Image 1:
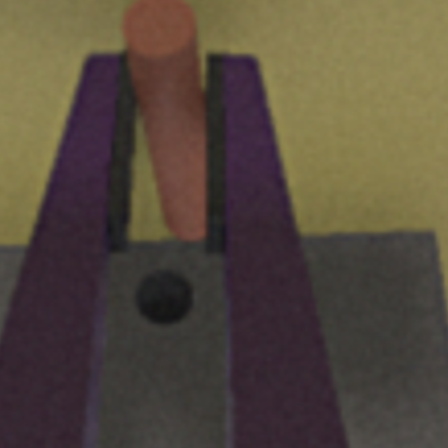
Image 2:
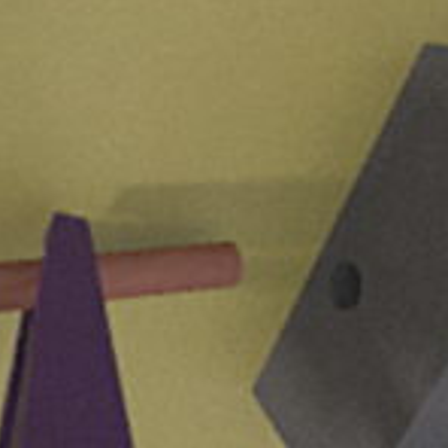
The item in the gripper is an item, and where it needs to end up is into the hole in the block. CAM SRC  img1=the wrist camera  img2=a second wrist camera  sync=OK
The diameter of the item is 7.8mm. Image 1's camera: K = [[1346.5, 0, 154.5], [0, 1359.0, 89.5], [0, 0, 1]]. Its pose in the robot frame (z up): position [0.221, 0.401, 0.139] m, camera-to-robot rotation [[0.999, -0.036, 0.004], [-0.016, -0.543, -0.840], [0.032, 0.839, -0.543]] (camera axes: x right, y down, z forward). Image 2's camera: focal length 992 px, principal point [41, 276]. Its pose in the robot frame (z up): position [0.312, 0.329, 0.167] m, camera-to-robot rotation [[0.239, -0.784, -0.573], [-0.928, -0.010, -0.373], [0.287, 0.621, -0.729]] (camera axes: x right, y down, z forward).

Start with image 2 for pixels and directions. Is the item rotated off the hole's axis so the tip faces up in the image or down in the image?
Up
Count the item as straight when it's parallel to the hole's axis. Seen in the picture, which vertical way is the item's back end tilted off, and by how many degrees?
Down, 6°
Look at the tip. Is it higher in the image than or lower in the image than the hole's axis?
Higher
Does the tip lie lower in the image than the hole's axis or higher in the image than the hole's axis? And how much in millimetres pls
Higher, 3.5 mm
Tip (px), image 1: [191, 213]
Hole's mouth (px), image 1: [164, 297]
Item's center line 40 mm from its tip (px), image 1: [165, 63]
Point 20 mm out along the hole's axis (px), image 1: [163, 237]
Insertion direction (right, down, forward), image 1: [0.02, 0.54, 0.84]
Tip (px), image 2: [230, 264]
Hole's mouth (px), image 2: [345, 285]
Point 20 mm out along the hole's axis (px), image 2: [250, 285]
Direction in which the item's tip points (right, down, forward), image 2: [0.93, -0.09, 0.37]
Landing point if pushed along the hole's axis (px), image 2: [352, 266]
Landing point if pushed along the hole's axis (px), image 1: [190, 292]
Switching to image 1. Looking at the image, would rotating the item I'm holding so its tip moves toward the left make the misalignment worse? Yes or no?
No
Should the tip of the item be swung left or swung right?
It should be swung left.
